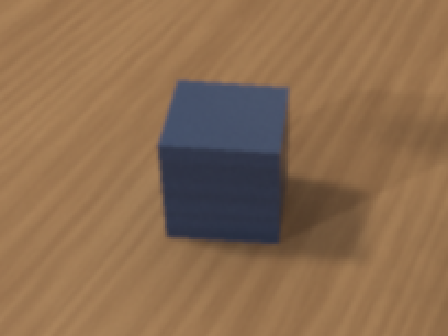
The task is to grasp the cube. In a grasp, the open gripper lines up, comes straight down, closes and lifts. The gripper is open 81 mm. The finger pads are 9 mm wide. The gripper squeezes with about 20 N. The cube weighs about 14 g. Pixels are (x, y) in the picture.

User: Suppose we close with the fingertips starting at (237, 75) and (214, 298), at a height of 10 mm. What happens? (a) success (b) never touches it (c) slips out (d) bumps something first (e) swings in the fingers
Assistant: a
